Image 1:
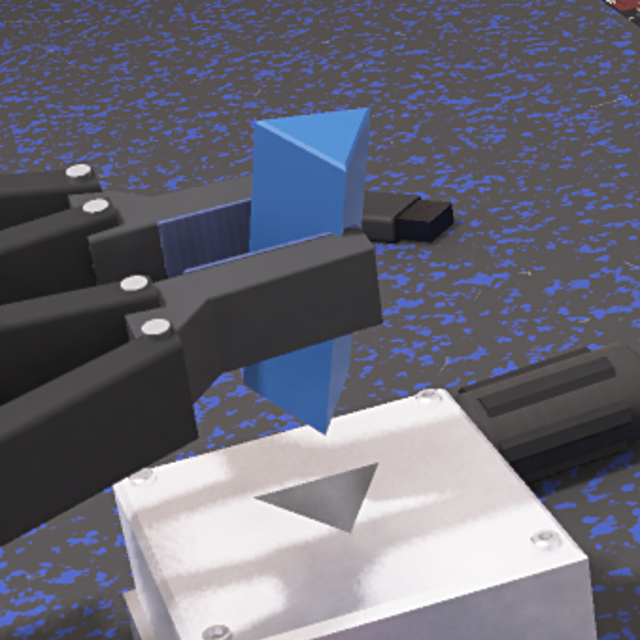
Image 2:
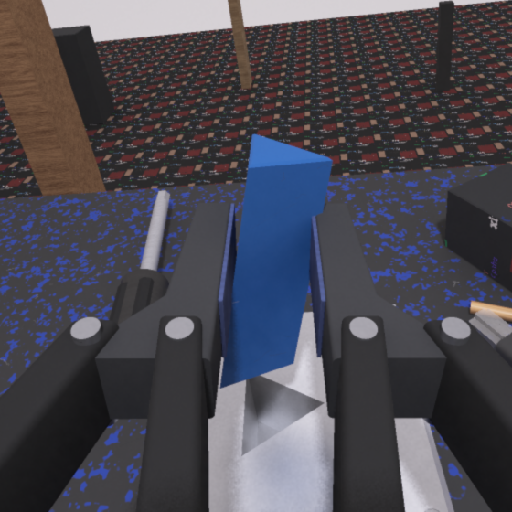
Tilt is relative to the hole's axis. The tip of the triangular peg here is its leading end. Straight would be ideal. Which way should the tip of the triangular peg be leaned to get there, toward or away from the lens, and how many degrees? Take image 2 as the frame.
Away from the lens, 5°
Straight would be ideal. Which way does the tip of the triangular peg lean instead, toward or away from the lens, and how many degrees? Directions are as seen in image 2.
Toward the lens, 5°
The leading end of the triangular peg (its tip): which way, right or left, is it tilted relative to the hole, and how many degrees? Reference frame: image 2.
Left, 16°
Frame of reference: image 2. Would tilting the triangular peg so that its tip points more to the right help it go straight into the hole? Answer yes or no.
yes
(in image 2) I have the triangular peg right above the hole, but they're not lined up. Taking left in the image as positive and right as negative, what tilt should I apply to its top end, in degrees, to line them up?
16°
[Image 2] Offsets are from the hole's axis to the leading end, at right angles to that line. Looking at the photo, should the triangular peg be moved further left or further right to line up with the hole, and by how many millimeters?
Further right, 4 mm
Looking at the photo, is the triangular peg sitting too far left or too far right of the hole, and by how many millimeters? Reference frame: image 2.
Too far left, 4 mm
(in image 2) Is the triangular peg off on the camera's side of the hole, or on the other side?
the other side
